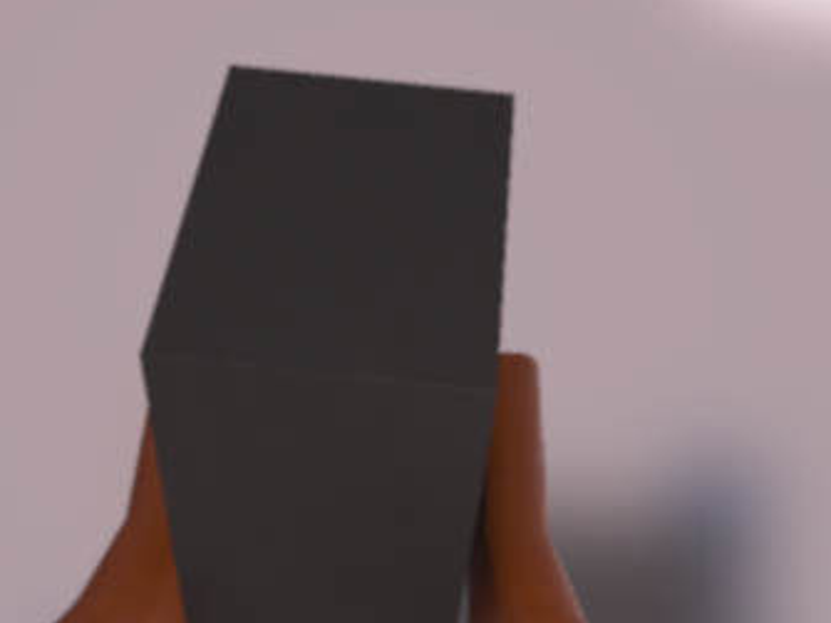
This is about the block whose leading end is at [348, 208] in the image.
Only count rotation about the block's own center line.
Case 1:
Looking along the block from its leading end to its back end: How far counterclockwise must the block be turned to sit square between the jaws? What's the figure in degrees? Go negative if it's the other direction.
4
